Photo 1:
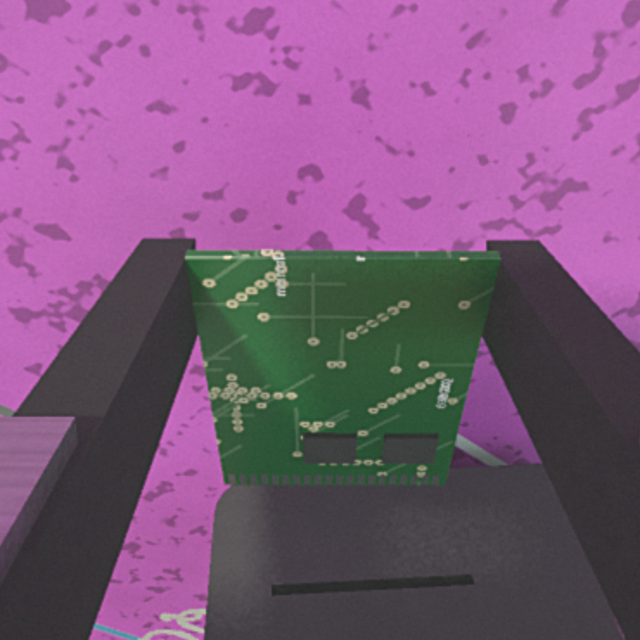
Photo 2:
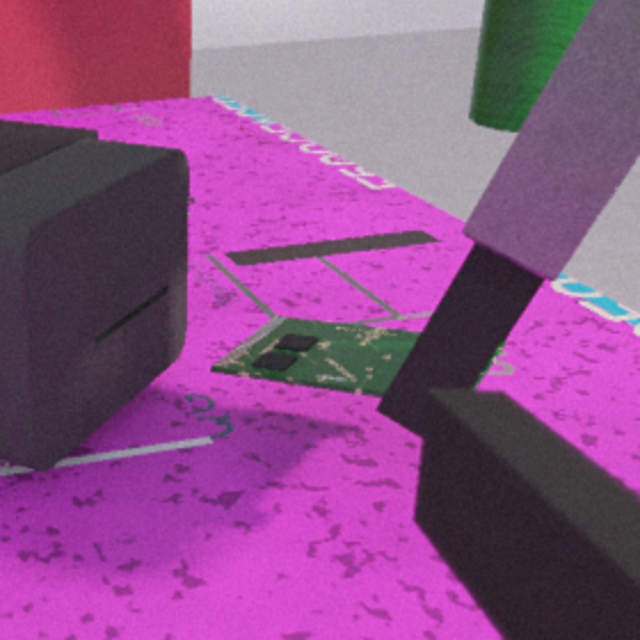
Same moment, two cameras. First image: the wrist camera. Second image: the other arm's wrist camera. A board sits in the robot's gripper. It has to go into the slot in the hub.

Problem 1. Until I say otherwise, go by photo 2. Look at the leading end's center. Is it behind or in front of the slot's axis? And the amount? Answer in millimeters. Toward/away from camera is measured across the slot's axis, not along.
behind, 9.1 mm

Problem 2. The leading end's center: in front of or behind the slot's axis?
behind

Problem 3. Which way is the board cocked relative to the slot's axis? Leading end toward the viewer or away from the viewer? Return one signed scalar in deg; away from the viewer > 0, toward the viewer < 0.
3.4

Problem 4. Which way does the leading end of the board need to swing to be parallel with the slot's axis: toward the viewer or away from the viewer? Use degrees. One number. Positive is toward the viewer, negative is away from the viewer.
3.4

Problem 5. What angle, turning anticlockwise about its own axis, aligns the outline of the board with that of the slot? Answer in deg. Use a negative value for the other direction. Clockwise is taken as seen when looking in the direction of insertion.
2.4

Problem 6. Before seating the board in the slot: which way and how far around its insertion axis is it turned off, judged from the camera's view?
clockwise 2.4°
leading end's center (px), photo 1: (334, 481)
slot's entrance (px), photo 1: (372, 584)
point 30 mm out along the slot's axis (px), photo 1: (376, 505)
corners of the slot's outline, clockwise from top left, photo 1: (271, 584), (472, 574), (474, 584), (271, 595)
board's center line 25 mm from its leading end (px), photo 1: (337, 408)
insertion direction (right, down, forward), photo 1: [0.01, 0.80, 0.60]
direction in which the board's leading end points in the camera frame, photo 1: [-0.01, 0.74, 0.67]
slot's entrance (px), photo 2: (133, 313)
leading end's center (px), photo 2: (244, 342)
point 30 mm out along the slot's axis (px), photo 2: (233, 334)
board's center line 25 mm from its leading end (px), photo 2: (334, 354)
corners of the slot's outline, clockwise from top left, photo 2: (94, 338), (168, 284), (168, 291), (94, 346)
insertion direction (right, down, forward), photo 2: [-0.84, -0.20, 0.50]
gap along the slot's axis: 30.0 mm
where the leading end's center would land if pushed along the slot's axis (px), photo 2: (146, 321)
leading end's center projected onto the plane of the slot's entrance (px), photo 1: (335, 561)

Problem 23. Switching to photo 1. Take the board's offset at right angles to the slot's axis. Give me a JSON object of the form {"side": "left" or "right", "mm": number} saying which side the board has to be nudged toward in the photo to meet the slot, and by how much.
{"side": "right", "mm": 8.0}

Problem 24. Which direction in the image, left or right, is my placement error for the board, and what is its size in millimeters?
Left, 8.0 mm

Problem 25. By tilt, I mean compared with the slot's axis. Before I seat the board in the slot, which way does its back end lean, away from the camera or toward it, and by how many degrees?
Toward the camera, by 5.1 degrees.
